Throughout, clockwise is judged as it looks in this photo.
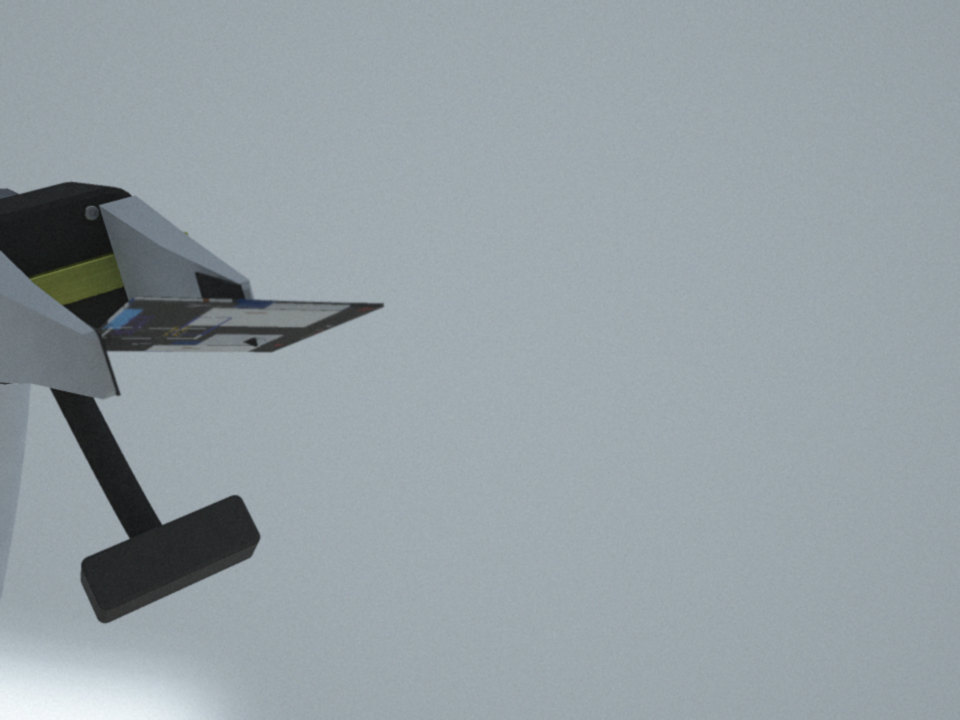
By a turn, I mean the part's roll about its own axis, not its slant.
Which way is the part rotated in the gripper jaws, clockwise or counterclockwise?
clockwise
